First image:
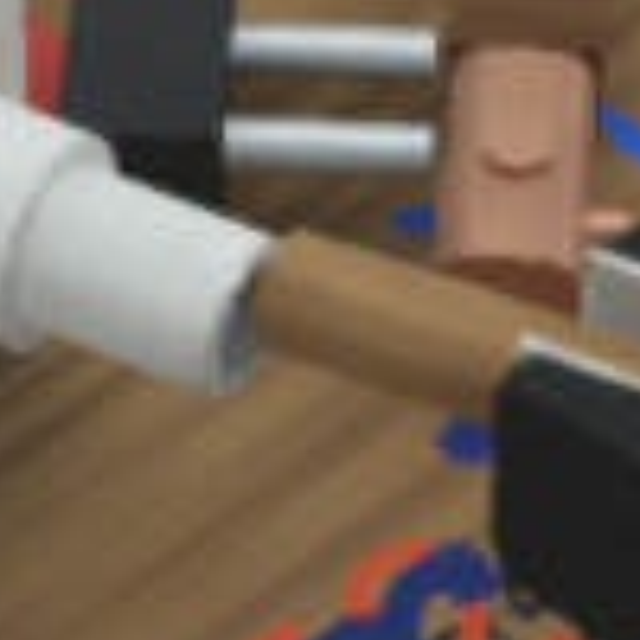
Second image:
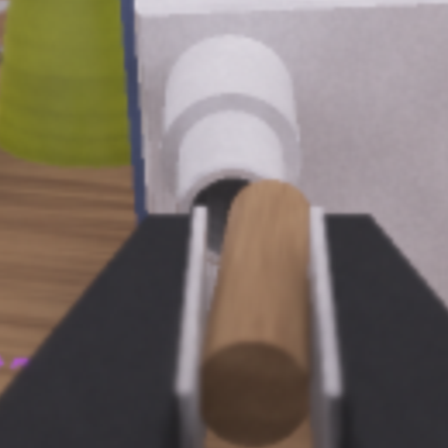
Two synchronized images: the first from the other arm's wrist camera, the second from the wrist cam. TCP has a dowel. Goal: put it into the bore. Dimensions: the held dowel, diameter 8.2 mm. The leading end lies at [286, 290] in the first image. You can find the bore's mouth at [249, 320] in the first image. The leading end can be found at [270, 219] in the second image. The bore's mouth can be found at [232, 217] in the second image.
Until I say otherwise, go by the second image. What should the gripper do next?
Tilt the dowel's rear end 3° to the right and 8° away from the viewer, pivoting on its leading end. Shift the dowel 3.8 mm to the left. Then push it straight in.
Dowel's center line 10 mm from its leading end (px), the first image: [414, 333]
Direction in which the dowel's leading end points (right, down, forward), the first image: [-0.83, -0.17, 0.53]
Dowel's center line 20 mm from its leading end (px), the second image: [263, 289]
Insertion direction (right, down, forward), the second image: [0.01, -0.43, 0.90]
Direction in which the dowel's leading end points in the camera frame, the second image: [0.08, -0.31, 0.95]
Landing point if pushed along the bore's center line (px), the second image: [270, 216]
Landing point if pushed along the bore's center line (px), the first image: [276, 286]
